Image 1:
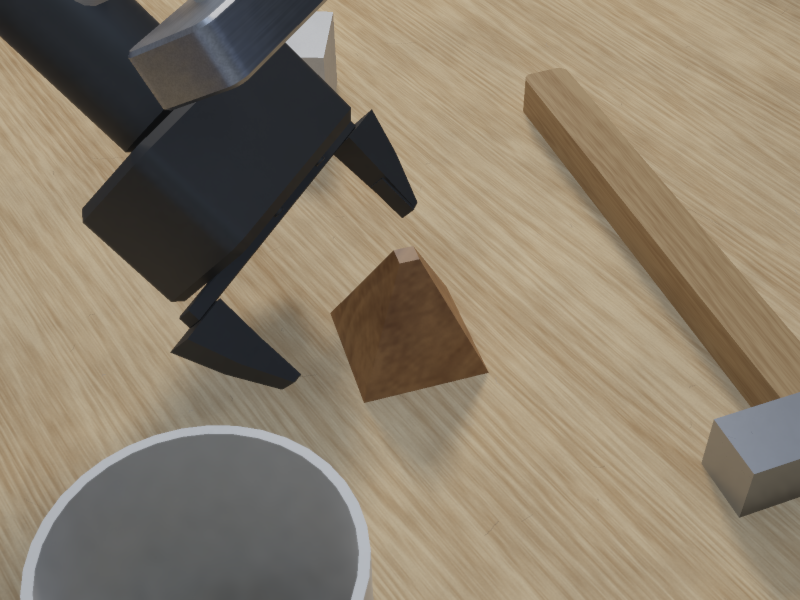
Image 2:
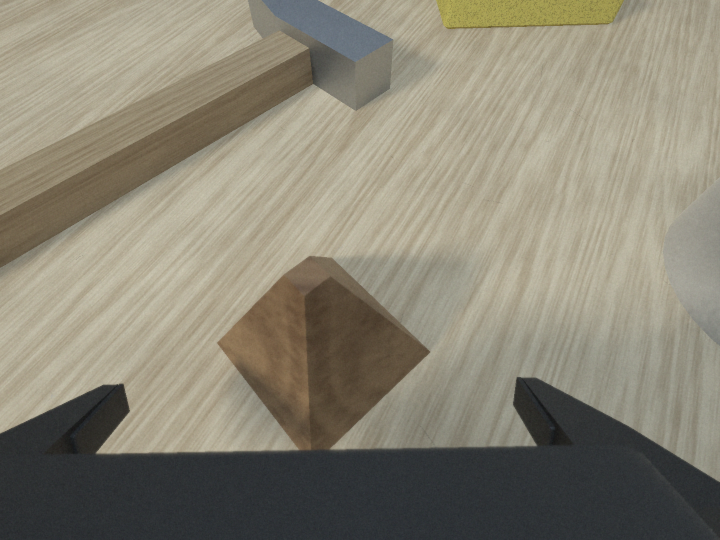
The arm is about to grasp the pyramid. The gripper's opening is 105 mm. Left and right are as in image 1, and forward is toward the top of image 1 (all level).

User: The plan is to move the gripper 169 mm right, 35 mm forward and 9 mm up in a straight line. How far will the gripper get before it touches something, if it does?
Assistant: About 67 mm
